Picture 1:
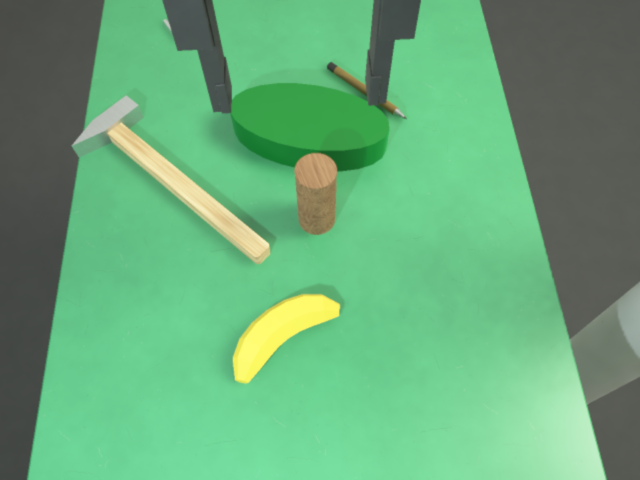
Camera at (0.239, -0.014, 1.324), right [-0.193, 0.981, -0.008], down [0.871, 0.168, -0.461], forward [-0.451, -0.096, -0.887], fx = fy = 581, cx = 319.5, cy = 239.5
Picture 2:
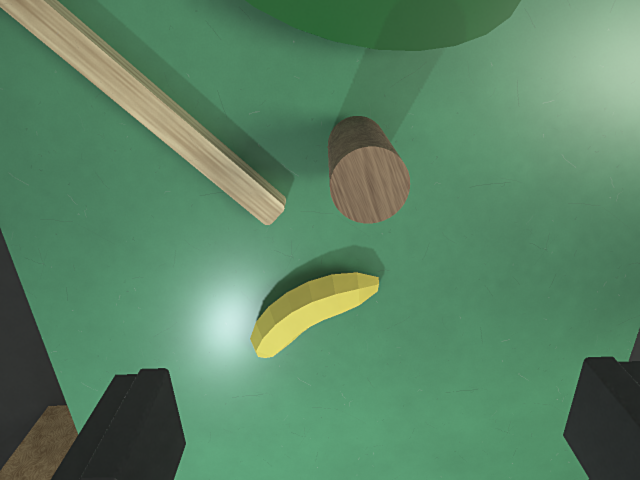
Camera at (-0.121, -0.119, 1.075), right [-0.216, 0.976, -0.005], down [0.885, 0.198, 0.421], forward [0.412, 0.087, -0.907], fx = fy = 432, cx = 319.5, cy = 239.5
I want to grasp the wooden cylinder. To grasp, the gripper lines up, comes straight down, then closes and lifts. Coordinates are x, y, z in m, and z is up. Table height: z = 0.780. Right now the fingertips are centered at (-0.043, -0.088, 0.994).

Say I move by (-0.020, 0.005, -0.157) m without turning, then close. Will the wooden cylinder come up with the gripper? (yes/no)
yes

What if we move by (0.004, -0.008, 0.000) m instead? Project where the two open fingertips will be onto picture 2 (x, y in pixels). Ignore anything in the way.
(144, 413) and (534, 404)

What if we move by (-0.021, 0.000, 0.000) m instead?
(185, 342) and (613, 331)

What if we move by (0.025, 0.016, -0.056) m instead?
(256, 349) and (506, 343)
